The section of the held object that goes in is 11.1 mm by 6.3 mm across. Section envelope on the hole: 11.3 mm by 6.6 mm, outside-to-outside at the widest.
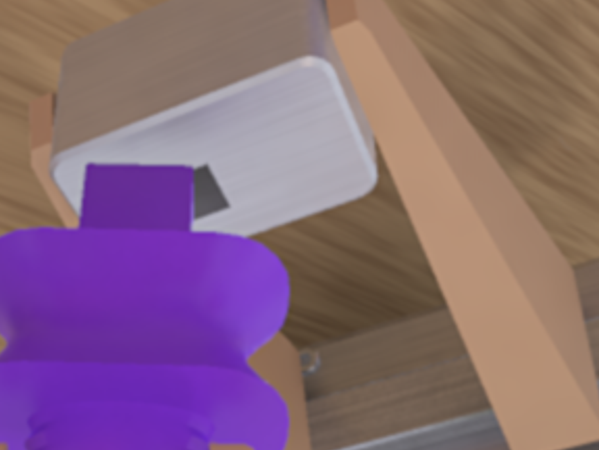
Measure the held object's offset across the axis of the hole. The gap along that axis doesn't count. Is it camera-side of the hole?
Yes.
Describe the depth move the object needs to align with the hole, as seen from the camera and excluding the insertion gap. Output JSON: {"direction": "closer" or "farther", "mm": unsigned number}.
{"direction": "farther", "mm": 8}
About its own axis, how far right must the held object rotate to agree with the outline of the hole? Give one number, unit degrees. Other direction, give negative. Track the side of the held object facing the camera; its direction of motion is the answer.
-25
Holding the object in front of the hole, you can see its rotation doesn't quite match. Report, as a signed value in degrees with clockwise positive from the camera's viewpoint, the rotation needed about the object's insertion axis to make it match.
-25 degrees
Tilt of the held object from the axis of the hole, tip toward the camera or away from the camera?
toward
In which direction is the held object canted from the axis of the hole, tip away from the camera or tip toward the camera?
toward
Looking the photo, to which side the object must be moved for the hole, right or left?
Right
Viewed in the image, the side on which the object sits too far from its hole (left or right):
Left
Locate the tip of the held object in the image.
(140, 187)
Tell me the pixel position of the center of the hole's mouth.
(173, 202)
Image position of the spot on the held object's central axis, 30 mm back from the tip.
(121, 413)
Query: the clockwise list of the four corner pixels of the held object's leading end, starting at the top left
(88, 162), (191, 165), (190, 210), (92, 208)
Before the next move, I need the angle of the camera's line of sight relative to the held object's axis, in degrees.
42°
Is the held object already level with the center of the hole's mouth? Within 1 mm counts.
no
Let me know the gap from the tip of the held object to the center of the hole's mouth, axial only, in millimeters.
7 mm
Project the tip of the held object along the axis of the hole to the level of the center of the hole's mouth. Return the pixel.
(143, 144)
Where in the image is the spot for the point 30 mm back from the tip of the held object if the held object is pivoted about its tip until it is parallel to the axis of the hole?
(127, 406)
